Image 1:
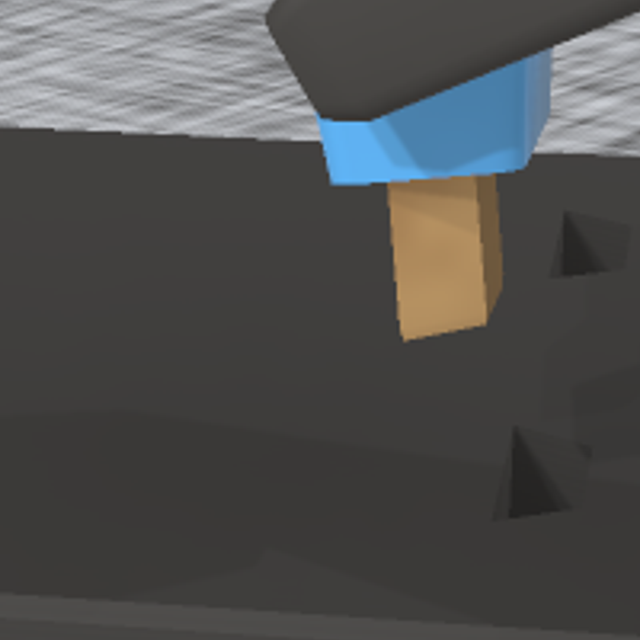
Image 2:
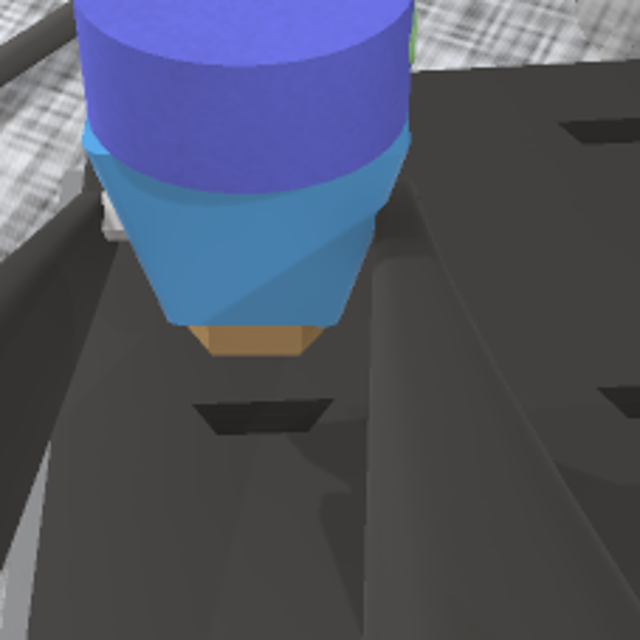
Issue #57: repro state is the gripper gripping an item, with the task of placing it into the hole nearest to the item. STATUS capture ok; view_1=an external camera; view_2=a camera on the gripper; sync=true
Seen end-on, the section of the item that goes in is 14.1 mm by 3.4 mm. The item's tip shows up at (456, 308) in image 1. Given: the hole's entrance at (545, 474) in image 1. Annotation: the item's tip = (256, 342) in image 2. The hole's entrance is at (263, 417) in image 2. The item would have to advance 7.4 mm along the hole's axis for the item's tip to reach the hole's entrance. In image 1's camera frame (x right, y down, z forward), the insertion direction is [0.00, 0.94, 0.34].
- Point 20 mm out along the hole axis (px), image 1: (569, 28)
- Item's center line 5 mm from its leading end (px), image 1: (447, 196)
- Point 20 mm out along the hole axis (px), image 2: (242, 305)
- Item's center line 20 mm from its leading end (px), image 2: (251, 197)
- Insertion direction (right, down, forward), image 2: [0.08, 0.67, 0.74]
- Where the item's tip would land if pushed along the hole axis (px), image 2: (263, 381)
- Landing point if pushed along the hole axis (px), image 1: (449, 468)
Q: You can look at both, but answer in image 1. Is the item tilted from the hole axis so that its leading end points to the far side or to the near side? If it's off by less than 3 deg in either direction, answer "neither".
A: Near side
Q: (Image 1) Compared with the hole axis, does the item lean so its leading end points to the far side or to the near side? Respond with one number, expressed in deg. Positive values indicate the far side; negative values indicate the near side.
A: -5
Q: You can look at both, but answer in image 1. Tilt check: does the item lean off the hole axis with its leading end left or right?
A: Right
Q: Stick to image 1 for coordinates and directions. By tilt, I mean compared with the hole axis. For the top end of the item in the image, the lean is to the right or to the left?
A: left
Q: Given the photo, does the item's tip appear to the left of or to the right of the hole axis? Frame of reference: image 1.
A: Left
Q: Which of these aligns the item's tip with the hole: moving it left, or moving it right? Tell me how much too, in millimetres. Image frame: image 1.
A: 4.2 mm right
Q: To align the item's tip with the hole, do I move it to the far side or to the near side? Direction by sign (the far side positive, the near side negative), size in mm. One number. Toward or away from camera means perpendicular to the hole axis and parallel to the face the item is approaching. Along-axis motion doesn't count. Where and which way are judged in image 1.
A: -0.2
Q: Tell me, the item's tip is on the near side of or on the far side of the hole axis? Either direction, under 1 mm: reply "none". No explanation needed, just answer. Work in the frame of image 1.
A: none
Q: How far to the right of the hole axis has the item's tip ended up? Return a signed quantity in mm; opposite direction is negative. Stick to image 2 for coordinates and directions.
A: 0.7
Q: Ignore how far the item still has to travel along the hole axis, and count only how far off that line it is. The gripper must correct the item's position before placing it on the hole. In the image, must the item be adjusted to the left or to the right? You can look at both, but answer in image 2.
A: To the left
